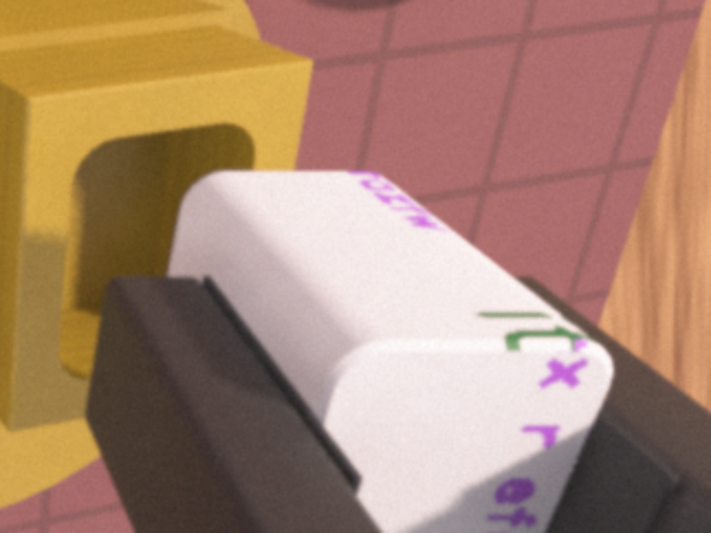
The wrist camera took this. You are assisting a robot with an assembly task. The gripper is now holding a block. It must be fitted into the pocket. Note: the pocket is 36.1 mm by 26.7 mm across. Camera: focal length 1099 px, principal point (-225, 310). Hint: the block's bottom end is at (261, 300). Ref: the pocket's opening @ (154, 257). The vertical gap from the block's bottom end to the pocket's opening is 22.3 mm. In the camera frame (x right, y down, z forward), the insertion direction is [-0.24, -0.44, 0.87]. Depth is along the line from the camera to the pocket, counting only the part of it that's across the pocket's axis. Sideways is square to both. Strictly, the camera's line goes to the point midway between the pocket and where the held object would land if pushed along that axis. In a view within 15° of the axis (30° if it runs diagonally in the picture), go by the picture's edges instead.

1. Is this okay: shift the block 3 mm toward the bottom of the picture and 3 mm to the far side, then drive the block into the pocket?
No. Swing the block's tail end 10° toward the top of the picture and 10° to the far side, pivoting on its leading end. Turn it 3° counterclockwise, as seen from its tail end. Then make that move, and push it straight in.
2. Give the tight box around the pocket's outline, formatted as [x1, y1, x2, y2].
[56, 117, 261, 387]
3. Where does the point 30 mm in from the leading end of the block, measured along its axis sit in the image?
(386, 454)
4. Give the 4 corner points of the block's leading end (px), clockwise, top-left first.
(191, 174), (392, 174), (323, 413), (144, 413)
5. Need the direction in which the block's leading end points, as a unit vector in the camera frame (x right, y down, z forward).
[0.00, -0.48, 0.88]
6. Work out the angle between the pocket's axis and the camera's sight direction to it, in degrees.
41°
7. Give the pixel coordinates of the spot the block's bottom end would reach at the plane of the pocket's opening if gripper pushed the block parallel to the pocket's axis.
(157, 229)
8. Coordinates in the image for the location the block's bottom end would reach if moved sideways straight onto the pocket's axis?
(256, 332)
